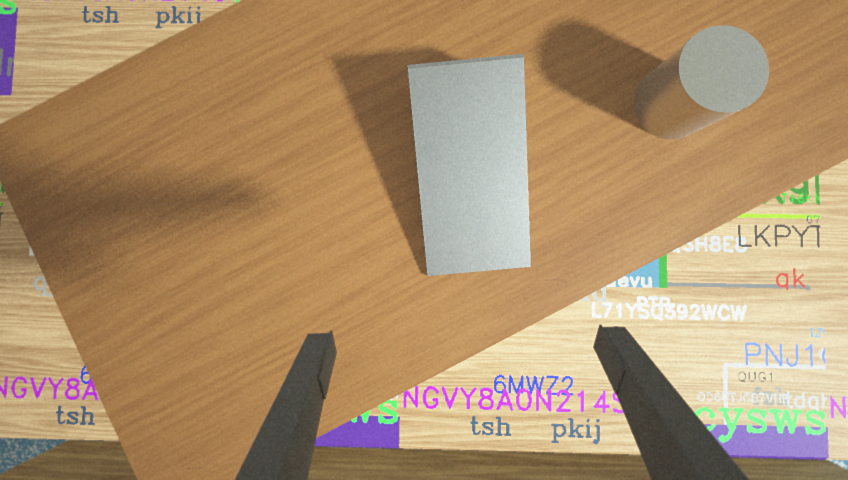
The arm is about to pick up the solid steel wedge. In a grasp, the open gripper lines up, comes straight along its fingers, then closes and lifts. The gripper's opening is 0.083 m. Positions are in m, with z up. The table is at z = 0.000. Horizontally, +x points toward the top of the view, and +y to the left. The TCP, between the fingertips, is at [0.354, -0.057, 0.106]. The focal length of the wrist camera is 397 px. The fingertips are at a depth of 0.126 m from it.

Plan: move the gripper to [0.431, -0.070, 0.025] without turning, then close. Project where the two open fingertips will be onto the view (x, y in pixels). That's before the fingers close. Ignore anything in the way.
[398, 163] and [554, 159]

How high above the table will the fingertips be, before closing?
0.025 m

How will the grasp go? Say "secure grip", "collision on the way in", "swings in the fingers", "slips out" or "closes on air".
closes on air

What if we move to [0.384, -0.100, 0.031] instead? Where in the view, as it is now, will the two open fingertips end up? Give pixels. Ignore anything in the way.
[455, 252] and [618, 247]

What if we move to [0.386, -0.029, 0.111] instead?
[245, 241] and [510, 234]

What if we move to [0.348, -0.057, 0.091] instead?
[344, 350] and [578, 345]

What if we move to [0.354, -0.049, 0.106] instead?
[308, 341] and [569, 335]

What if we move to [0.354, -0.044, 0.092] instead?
[309, 333] and [542, 328]

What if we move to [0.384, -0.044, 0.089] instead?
[312, 248] and [538, 242]
